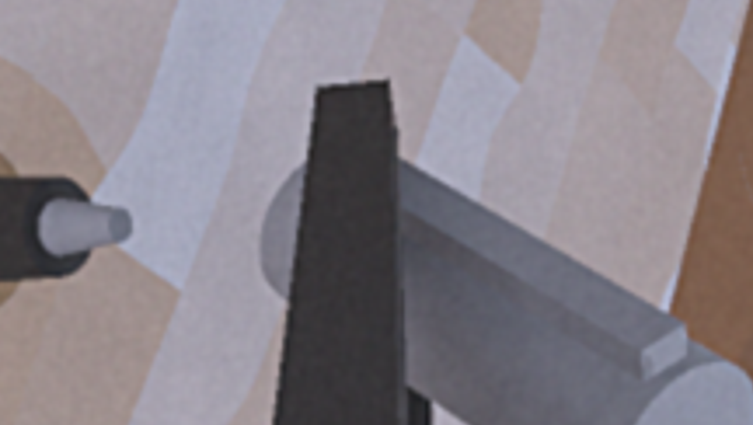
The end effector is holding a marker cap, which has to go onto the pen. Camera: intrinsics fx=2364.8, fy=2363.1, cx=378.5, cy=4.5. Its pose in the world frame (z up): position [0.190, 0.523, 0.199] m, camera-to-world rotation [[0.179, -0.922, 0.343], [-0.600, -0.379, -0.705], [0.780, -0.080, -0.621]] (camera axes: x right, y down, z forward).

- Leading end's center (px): (326,223)
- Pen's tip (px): (120,225)
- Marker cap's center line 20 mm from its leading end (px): (492,330)
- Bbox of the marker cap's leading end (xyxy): [256, 144, 392, 301]
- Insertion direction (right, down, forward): [-0.78, 0.08, 0.62]
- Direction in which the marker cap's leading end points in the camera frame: [-0.62, -0.32, 0.72]
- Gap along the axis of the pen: 19 mm
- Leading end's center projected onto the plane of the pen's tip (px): (155,228)
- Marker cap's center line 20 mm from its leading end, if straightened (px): (535,217)
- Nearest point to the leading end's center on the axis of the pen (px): (292,219)
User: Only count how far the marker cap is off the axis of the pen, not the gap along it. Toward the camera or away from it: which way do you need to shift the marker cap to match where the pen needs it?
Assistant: Toward
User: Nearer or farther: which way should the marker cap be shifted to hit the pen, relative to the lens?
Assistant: Nearer
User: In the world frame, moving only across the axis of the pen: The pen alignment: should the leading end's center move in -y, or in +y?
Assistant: +y
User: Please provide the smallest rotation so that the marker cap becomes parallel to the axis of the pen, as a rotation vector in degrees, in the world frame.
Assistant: [1, 25, 0]
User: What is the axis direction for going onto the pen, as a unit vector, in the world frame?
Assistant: [0.00, 0.00, -1.00]
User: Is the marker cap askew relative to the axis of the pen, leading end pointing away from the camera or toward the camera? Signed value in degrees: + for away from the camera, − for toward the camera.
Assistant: +10
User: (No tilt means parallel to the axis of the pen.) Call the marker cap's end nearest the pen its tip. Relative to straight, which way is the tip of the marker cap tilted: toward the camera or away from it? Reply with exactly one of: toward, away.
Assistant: away
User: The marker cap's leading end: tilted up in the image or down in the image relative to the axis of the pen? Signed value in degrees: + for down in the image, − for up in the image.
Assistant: -24
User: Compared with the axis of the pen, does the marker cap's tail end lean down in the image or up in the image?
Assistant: Down
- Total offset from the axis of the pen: 4 mm
